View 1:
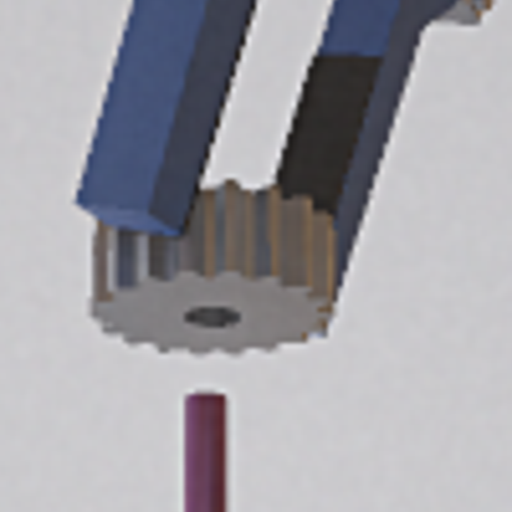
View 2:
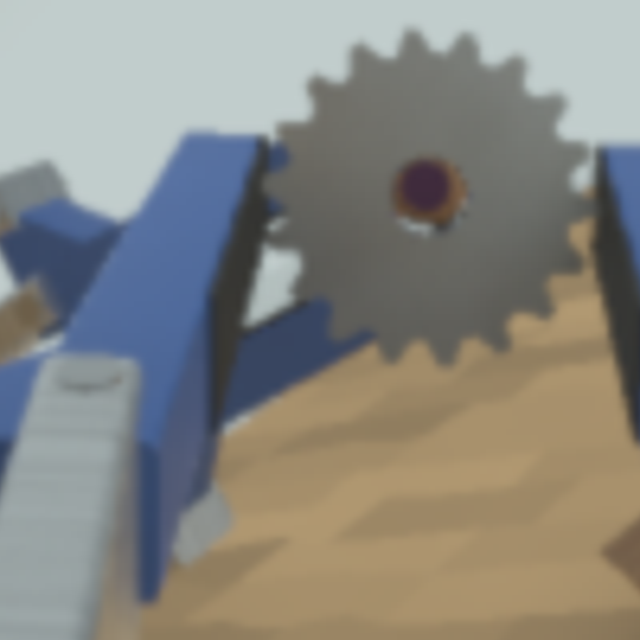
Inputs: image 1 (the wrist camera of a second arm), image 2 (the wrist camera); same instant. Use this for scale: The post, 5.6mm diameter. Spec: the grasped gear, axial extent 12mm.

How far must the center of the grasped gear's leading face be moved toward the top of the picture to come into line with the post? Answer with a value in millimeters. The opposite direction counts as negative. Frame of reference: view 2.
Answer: +1
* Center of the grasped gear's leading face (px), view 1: (213, 317)
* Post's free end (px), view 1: (206, 398)
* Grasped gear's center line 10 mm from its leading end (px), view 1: (213, 247)
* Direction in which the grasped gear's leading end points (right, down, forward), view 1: [-0.01, 0.97, -0.25]
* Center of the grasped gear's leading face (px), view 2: (429, 194)
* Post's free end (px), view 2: (426, 186)
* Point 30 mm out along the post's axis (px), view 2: (424, 188)
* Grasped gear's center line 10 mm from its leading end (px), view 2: (429, 196)
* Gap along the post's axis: 11 mm
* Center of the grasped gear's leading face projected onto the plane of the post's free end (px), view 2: (429, 193)
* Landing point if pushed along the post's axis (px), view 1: (212, 398)
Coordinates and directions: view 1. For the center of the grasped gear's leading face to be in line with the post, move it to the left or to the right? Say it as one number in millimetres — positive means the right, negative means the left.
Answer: -1
